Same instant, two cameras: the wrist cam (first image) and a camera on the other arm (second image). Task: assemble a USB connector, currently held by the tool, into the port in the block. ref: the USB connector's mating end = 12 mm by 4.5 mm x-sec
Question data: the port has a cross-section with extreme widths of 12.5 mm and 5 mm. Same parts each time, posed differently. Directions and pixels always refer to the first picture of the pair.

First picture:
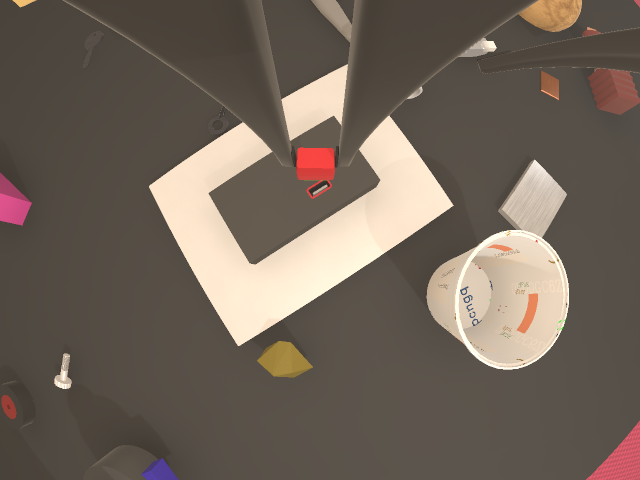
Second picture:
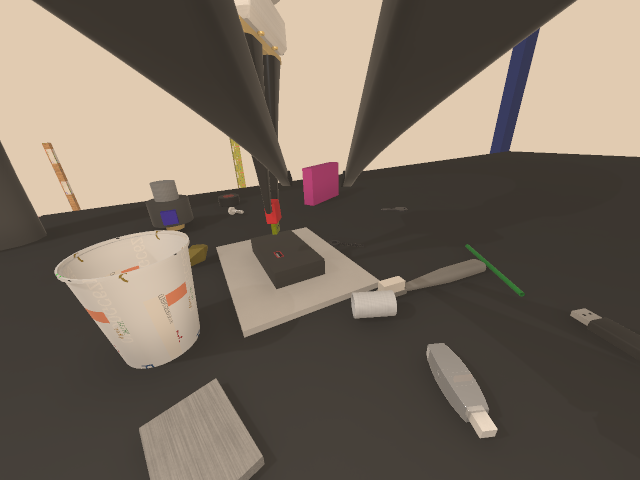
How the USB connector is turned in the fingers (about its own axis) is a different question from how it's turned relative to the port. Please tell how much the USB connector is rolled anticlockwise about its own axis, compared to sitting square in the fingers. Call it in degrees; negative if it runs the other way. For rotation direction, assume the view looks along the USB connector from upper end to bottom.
0.0
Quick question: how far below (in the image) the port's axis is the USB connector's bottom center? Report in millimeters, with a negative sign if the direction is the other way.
0.0
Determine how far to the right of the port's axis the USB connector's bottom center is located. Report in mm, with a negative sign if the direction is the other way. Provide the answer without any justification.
-1.7
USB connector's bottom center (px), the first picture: (315, 176)
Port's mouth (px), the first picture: (319, 188)
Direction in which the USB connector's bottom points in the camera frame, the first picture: [-0.02, 0.08, 1.00]

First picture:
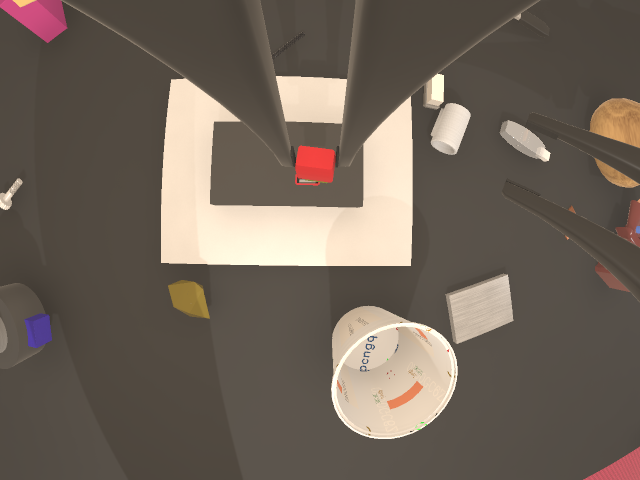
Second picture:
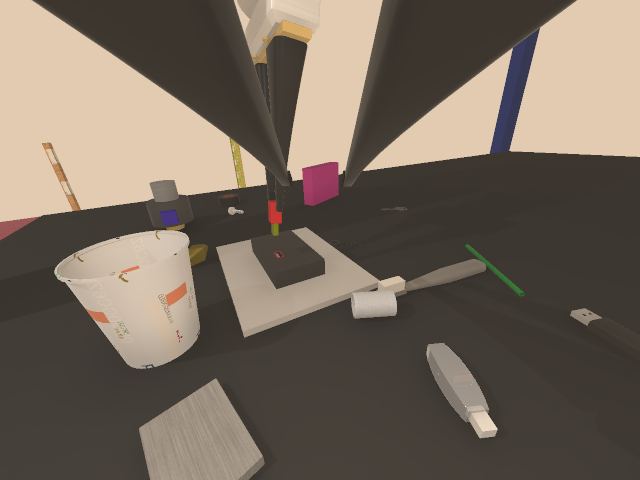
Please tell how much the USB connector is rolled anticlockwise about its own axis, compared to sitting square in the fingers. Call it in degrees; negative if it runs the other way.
-7.6
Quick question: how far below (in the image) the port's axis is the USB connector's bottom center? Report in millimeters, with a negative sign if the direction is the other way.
2.3
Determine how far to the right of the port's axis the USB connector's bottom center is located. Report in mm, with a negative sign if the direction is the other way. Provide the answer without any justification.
3.3
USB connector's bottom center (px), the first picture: (316, 177)
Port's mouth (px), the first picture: (307, 179)
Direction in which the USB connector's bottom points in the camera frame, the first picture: [0.01, 0.11, 0.99]

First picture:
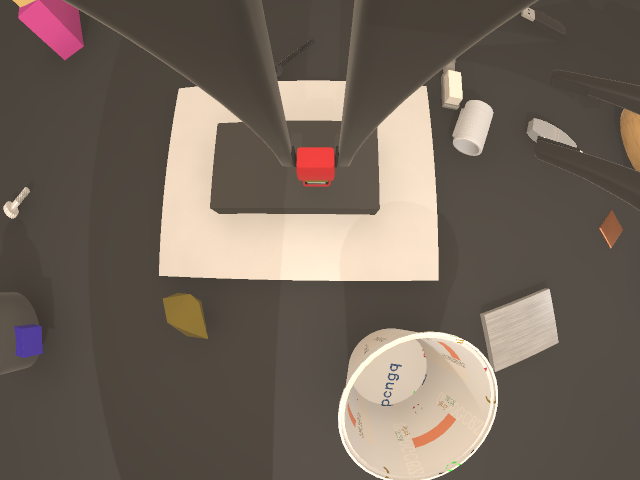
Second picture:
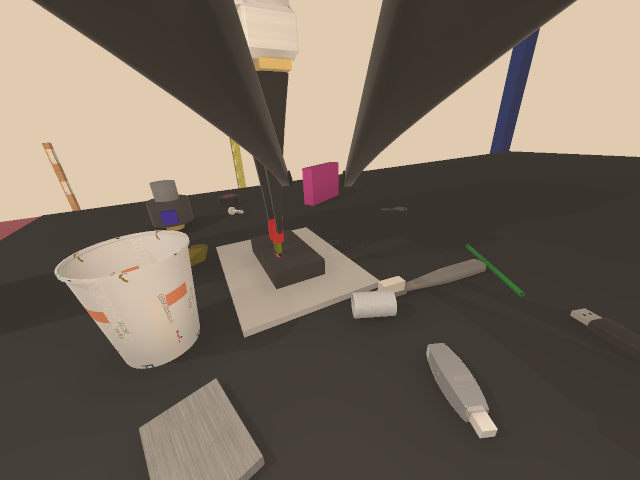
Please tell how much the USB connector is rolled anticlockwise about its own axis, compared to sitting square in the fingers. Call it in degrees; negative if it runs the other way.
0.0
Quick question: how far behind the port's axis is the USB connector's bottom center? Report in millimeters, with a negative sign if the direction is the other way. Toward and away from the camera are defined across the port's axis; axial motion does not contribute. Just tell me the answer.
0.0
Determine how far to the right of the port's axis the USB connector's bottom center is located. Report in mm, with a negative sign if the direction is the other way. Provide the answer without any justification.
0.0
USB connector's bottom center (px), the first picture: (316, 177)
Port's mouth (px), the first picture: (316, 179)
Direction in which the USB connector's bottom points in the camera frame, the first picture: [0.01, 0.11, 0.99]

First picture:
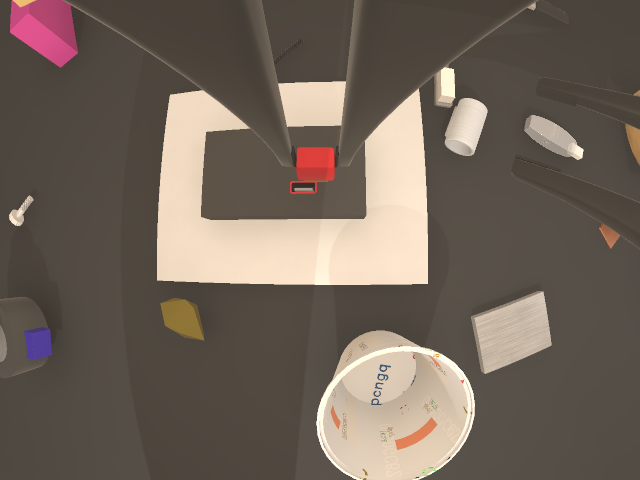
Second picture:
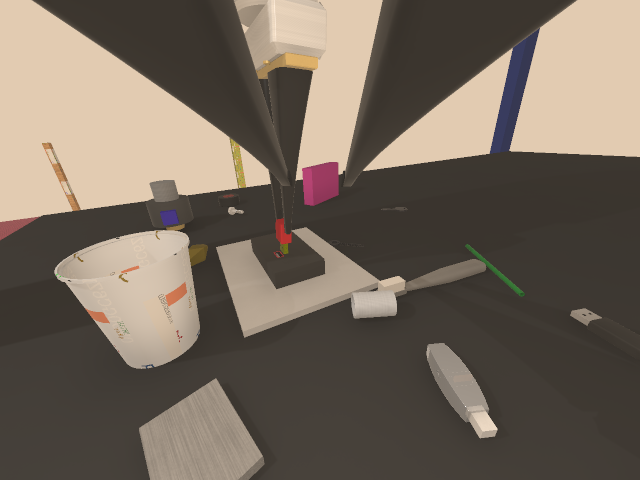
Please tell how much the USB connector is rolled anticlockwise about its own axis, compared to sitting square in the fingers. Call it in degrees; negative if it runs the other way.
0.0
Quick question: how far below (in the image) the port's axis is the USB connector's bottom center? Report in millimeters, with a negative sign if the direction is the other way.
-3.8
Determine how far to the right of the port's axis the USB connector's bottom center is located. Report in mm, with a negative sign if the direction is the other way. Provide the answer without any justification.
7.4
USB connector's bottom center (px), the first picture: (316, 177)
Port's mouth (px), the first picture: (303, 187)
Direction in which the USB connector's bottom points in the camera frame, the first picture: [0.01, 0.11, 0.99]

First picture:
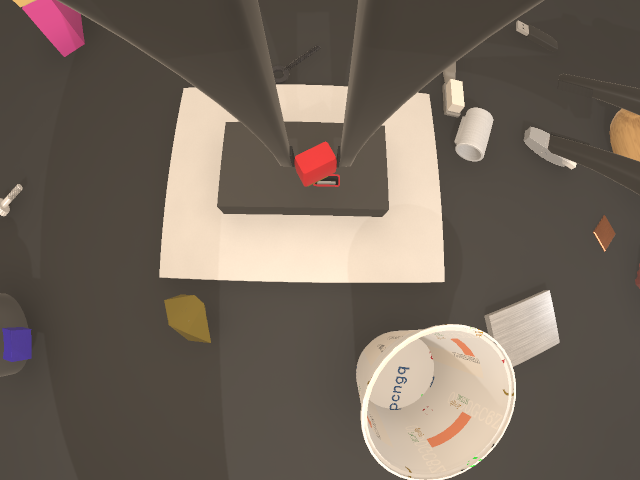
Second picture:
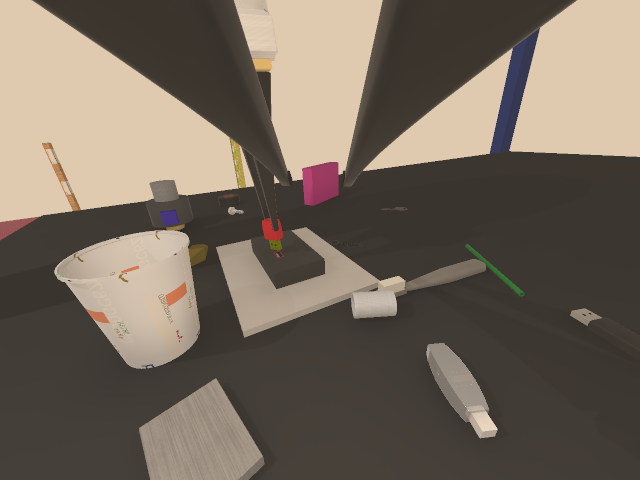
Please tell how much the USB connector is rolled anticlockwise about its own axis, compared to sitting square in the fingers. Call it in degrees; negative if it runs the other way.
28.3
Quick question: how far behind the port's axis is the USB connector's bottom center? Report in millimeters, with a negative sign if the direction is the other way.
-0.9
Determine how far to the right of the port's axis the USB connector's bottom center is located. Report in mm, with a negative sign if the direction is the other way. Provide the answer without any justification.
-5.4
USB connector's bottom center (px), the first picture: (316, 177)
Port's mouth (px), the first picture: (326, 180)
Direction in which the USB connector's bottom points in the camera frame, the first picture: [0.01, 0.11, 0.99]

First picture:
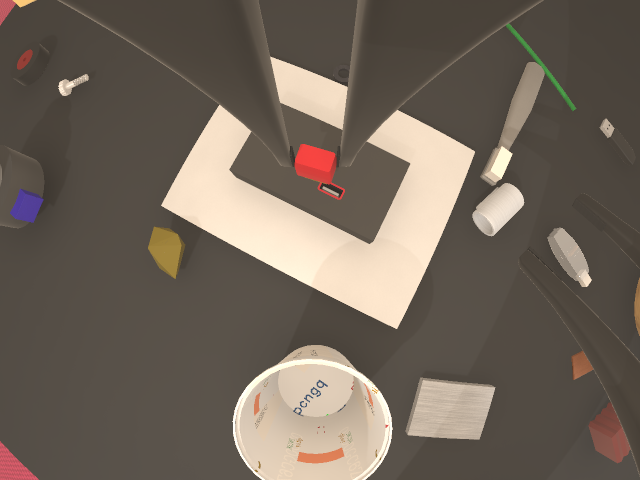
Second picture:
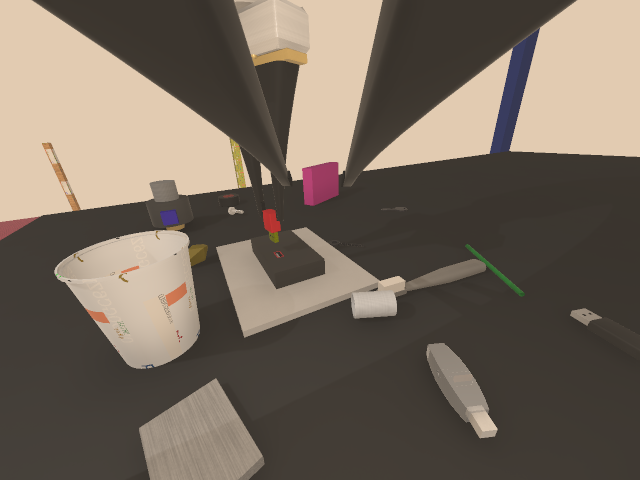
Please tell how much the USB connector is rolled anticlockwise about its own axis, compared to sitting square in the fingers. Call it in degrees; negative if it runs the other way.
-17.2
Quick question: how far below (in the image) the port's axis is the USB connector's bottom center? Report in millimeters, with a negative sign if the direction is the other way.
-3.5
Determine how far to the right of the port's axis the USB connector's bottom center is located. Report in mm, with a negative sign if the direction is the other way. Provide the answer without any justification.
-7.6
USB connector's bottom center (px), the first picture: (317, 177)
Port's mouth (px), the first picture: (331, 189)
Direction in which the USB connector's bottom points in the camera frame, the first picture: [0.02, 0.09, 1.00]
